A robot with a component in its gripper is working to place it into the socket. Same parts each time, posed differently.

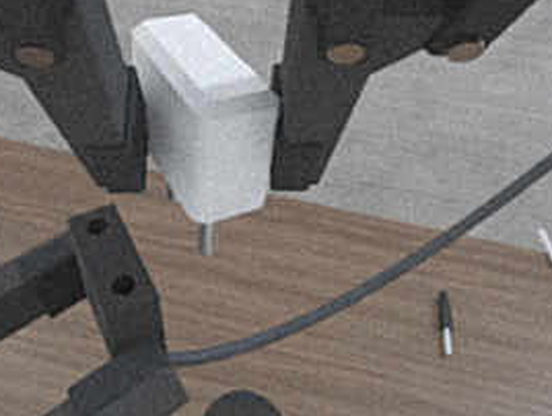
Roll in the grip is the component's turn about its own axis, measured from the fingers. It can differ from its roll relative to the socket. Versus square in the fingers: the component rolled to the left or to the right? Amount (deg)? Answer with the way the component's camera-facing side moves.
right, 27°
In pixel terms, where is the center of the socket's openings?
(109, 253)
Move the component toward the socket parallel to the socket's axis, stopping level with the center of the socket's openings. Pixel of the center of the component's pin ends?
(189, 223)
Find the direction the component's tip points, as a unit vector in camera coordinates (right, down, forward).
[-0.09, 0.82, 0.56]
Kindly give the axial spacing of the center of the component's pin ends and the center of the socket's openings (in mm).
0.3 mm

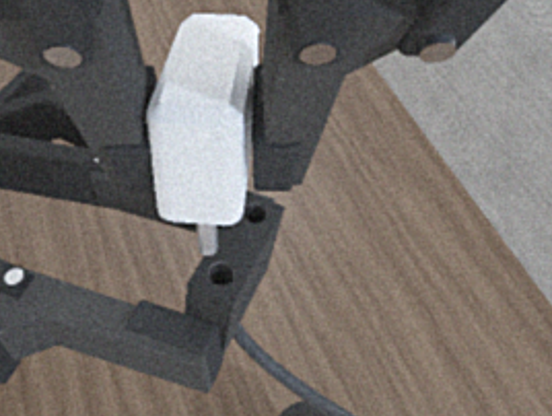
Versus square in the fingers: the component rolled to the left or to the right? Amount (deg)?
left, 7°
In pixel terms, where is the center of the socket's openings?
(239, 242)
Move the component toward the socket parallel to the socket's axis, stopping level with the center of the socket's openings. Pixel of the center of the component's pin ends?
(212, 228)
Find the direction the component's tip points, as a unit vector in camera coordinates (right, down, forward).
[0.00, 0.79, 0.61]
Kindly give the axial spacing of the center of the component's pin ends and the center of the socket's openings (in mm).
4.2 mm

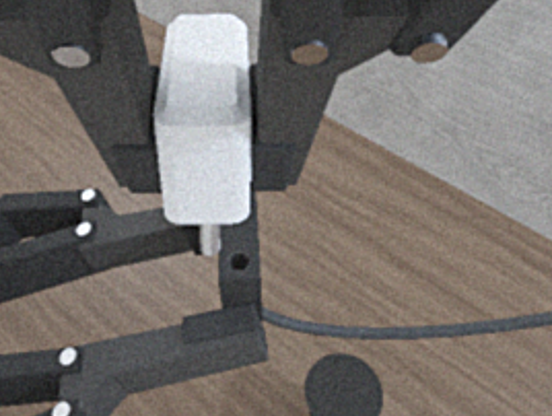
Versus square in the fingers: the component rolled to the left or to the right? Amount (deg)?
0°
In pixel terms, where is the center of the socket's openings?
(238, 232)
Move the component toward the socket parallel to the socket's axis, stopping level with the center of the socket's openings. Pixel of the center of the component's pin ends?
(219, 279)
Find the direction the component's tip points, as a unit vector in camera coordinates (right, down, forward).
[0.00, 0.79, 0.61]
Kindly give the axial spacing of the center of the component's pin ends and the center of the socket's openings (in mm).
27.1 mm

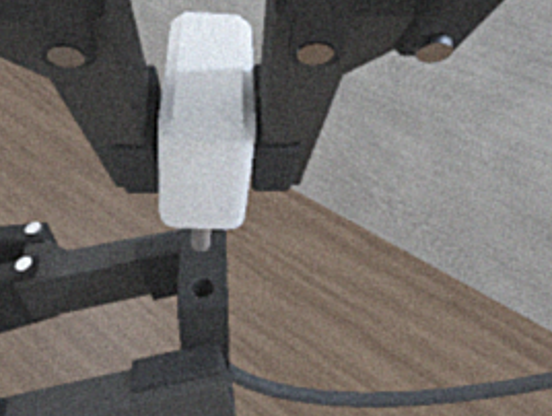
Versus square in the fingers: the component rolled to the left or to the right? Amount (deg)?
0°
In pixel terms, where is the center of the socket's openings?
(203, 256)
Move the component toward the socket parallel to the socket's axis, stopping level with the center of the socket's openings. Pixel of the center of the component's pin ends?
(203, 245)
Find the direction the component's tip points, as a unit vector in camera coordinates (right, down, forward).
[-0.07, 0.73, 0.68]
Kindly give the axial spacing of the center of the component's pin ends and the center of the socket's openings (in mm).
11.4 mm

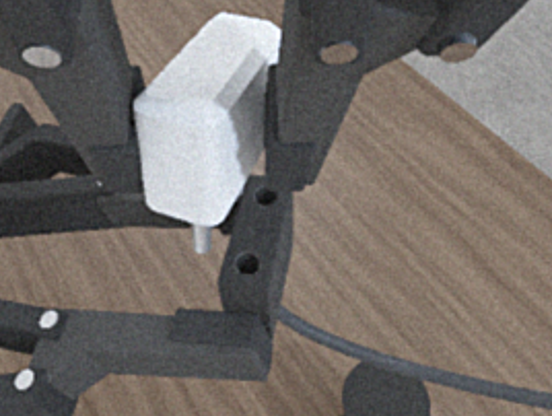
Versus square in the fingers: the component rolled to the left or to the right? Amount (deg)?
left, 23°
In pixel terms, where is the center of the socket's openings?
(257, 228)
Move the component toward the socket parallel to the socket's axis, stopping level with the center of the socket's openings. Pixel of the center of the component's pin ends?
(220, 223)
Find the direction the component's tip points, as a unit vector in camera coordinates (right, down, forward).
[0.00, 0.79, 0.61]
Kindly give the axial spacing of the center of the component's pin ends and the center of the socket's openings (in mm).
2.4 mm

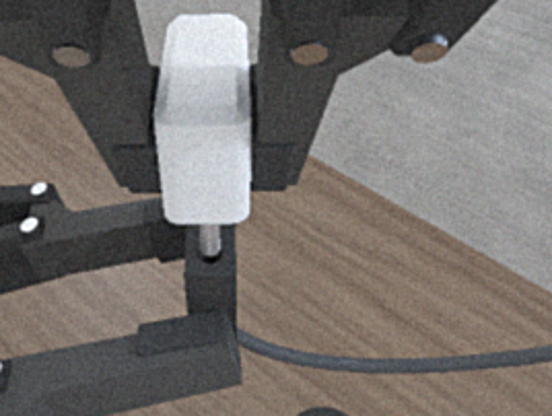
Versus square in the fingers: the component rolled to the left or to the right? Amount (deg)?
0°
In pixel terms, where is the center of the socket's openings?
(211, 222)
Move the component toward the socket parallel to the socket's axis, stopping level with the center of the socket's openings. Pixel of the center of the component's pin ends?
(211, 222)
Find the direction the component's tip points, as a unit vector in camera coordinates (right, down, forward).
[0.00, 0.79, 0.61]
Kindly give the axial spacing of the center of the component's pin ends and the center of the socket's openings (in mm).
1.4 mm

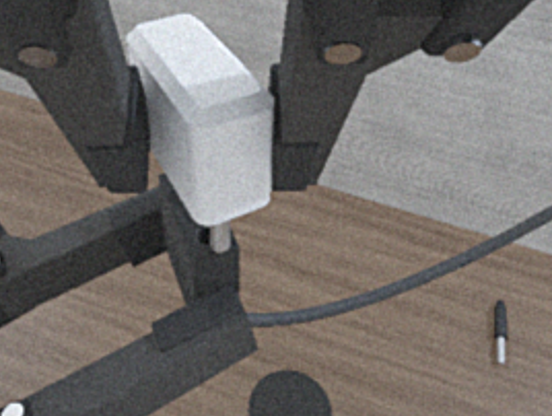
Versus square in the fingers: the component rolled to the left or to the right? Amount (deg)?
right, 26°
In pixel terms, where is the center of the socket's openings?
(196, 207)
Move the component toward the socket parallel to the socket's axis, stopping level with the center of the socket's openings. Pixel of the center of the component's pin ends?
(203, 223)
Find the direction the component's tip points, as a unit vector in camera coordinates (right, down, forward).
[0.00, 0.79, 0.61]
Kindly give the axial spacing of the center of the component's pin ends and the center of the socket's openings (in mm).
1.5 mm

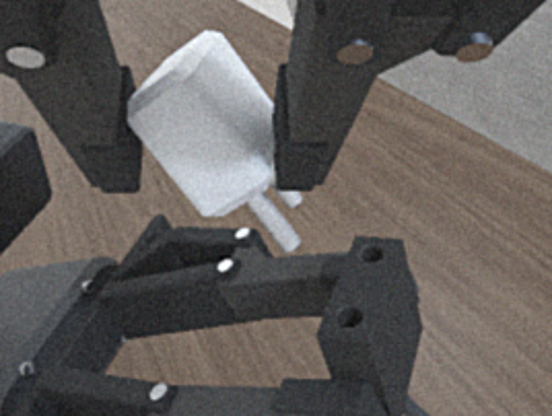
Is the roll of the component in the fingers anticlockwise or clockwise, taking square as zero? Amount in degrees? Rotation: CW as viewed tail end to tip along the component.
clockwise, 10°
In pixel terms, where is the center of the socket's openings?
(361, 282)
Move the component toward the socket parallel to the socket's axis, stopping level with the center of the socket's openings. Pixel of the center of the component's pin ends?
(311, 274)
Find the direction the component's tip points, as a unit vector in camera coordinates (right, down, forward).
[0.59, 0.78, 0.21]
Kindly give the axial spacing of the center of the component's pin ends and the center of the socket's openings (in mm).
15.5 mm
